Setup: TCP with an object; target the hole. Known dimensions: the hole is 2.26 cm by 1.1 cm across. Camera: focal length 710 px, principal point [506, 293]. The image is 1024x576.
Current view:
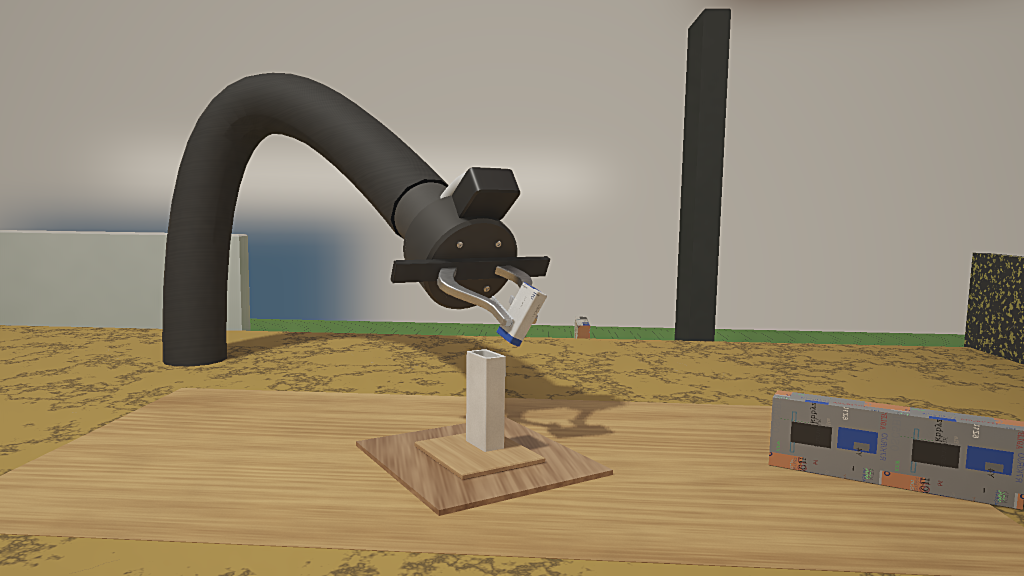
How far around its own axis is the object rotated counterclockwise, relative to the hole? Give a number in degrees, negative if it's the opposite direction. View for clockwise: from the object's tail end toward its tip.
-1
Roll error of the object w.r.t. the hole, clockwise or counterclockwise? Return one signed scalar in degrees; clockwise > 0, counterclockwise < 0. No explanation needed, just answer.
+1
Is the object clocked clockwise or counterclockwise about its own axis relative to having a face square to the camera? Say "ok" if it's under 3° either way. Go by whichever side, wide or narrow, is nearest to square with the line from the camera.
Counterclockwise
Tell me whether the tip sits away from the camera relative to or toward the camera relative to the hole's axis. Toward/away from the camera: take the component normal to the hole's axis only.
Away
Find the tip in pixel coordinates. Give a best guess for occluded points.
[507, 339]
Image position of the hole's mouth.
[485, 353]
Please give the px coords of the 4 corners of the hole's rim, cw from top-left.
[470, 351], [484, 350], [501, 356], [487, 357]
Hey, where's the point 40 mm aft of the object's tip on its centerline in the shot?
[534, 289]
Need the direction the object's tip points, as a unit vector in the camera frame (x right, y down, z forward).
[-0.48, 0.87, 0.08]
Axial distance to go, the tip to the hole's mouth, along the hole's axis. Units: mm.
5.0 mm
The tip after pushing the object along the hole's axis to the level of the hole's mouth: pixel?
[507, 346]
